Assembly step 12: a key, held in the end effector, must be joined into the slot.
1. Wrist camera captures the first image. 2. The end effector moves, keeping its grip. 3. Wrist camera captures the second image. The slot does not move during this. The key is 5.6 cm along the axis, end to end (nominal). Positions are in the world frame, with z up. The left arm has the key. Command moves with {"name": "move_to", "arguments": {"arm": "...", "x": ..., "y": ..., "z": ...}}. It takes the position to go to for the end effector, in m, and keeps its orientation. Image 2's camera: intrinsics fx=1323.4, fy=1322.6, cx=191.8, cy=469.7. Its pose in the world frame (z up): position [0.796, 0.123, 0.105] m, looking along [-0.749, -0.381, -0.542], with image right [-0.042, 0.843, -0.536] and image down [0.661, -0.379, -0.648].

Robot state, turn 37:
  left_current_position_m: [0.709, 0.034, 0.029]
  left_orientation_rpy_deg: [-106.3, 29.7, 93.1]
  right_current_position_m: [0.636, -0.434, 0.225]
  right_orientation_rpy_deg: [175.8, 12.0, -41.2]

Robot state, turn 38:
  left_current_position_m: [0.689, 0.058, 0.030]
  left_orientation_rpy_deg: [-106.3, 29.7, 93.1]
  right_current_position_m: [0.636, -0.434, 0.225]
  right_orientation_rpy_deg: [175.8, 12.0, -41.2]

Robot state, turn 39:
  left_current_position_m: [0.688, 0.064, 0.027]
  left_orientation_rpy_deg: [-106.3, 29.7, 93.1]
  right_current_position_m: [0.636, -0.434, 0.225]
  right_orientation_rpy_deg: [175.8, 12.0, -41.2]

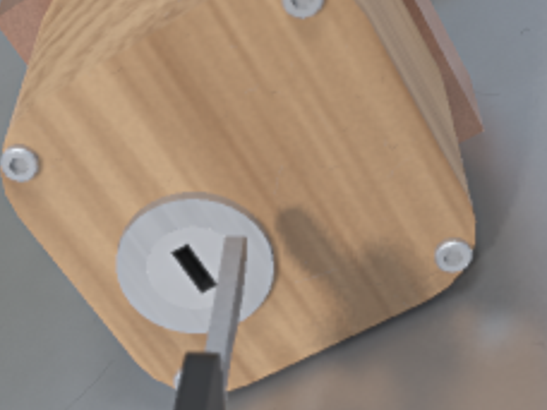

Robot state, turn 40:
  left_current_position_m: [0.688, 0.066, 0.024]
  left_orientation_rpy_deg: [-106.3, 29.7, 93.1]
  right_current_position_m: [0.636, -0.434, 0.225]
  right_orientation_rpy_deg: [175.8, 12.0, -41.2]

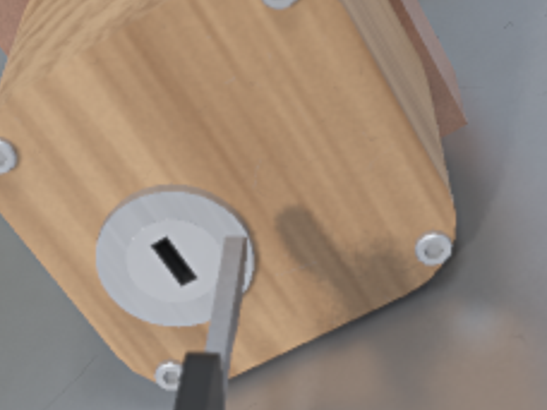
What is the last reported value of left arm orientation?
[-106.3, 29.7, 93.1]
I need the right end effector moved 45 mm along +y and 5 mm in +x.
{"name": "move_to", "arguments": {"arm": "right", "x": 0.641, "y": -0.389, "z": 0.225}}
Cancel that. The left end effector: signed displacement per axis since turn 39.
[0.000, 0.002, -0.003]
